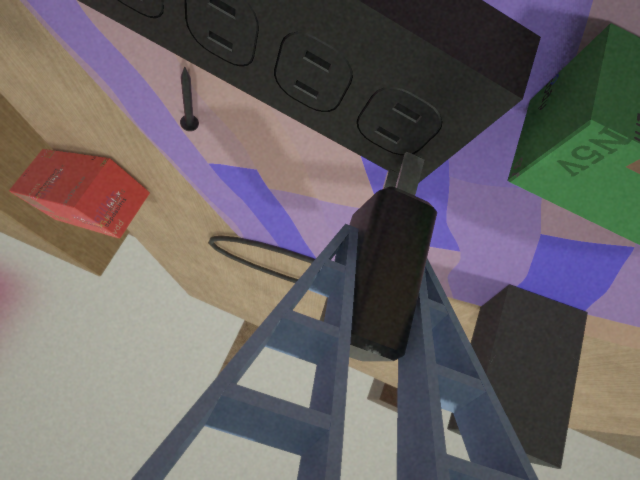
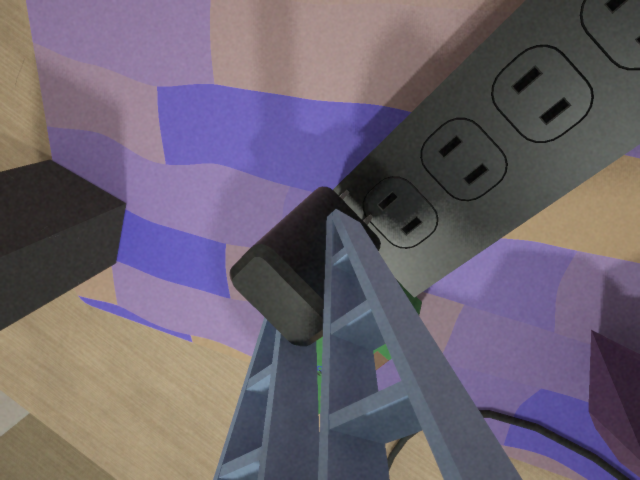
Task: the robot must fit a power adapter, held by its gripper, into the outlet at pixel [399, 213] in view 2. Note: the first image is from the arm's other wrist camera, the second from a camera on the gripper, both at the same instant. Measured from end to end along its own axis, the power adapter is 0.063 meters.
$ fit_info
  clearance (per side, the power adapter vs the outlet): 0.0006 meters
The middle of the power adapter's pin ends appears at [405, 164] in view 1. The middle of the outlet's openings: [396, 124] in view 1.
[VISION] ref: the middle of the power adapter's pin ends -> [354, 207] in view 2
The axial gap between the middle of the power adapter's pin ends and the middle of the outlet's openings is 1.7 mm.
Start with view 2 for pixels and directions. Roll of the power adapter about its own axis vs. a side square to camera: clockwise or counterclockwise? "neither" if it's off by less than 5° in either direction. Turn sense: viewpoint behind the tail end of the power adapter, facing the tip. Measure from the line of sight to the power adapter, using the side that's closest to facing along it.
clockwise
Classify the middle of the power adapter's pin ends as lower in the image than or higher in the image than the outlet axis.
higher
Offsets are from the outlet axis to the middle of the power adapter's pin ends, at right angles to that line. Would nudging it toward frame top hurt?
Yes
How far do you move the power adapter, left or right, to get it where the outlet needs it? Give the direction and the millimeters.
16.6 mm right
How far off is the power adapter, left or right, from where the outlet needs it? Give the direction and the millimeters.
16.6 mm left
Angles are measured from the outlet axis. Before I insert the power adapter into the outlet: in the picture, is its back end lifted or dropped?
Dropped
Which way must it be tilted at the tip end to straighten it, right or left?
left
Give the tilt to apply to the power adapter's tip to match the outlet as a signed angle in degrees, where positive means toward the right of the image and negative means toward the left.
-4°
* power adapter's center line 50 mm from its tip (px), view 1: [365, 308]
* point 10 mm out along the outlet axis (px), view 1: [385, 150]
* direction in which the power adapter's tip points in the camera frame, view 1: [0.30, -0.89, 0.35]
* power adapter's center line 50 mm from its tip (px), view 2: [298, 276]
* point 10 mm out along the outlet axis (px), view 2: [395, 223]
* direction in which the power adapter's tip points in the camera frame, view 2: [0.38, -0.45, 0.81]
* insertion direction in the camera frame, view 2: [0.32, -0.39, 0.86]
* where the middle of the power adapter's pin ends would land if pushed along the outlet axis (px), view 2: [355, 206]
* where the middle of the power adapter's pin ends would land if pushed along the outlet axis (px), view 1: [407, 160]
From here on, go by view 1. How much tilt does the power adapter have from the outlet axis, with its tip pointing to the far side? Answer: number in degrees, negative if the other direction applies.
-1
